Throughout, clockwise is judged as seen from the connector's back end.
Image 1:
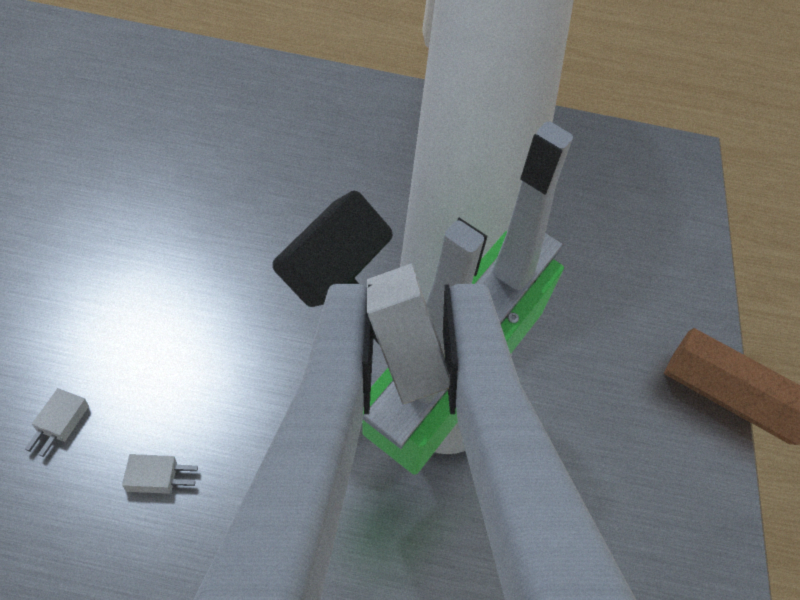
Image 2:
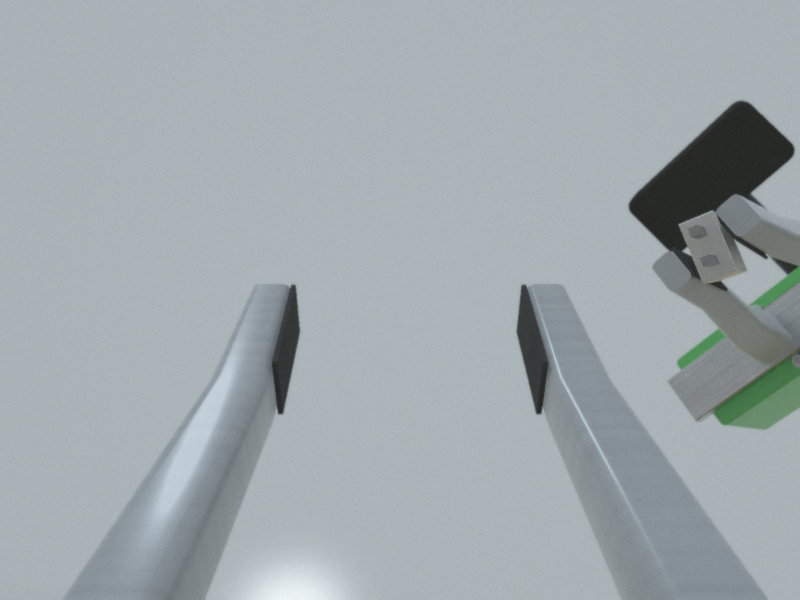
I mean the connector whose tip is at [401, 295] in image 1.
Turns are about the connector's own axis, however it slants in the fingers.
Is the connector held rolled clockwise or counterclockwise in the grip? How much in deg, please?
20° counterclockwise
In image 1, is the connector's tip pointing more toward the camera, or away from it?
Away
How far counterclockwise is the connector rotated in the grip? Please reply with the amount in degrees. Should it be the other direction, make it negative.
20
